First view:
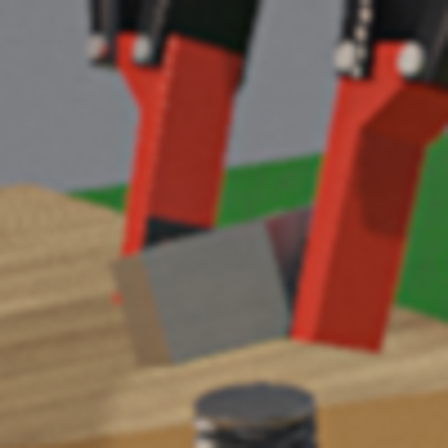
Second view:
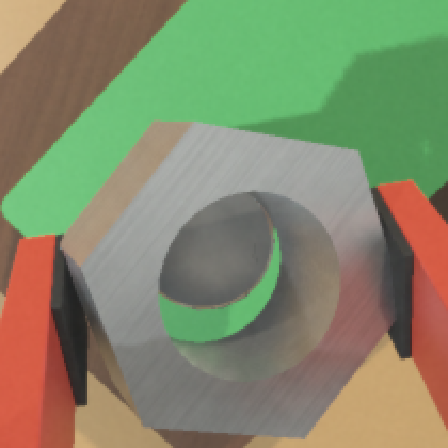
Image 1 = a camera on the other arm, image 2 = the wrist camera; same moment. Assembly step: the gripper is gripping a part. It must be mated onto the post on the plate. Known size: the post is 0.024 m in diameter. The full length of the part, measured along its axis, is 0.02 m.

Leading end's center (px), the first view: [252, 338]
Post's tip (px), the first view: [254, 399]
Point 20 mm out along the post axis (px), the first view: [250, 294]
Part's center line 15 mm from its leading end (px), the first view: [230, 258]
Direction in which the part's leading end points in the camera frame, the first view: [0.26, 0.95, 0.16]
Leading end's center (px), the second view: [203, 262]
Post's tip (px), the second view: [203, 242]
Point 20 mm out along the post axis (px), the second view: [203, 275]
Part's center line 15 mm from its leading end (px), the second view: [237, 280]
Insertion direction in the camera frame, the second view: [0.04, -0.24, 0.97]
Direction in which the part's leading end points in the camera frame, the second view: [-0.26, -0.15, 0.95]
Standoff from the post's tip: 12 mm
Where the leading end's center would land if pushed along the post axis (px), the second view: [203, 243]
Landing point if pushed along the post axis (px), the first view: [255, 399]

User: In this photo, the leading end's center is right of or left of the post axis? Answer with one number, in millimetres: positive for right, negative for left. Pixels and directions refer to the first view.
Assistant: 0

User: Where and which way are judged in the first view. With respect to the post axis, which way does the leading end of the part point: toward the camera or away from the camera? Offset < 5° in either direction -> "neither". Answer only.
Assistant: Toward

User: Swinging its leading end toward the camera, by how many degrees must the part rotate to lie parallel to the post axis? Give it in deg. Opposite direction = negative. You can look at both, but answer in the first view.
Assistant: -12

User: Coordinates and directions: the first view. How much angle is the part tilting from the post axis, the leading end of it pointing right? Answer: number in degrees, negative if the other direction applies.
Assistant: 13

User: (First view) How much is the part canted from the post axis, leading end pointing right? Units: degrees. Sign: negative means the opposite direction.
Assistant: 13

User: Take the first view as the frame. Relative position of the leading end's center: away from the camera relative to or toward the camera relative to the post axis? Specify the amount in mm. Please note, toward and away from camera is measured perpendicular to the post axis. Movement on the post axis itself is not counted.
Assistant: 0 mm

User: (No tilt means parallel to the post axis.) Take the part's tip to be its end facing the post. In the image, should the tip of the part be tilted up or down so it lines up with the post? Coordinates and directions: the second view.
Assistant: up

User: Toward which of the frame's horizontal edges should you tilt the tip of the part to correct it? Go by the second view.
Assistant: Toward the top edge
